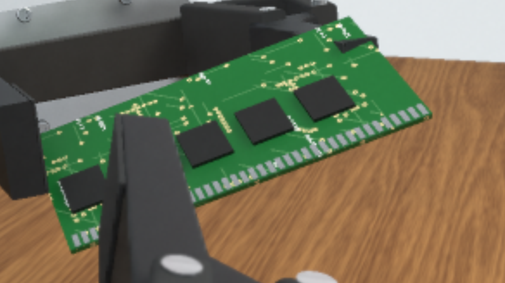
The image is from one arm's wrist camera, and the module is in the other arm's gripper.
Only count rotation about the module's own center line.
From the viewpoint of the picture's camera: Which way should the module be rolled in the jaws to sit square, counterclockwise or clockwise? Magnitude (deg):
clockwise, 13°
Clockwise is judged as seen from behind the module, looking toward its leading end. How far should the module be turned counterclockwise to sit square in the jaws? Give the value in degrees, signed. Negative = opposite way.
13
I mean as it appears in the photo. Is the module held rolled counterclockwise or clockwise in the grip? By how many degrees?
counterclockwise, 13°
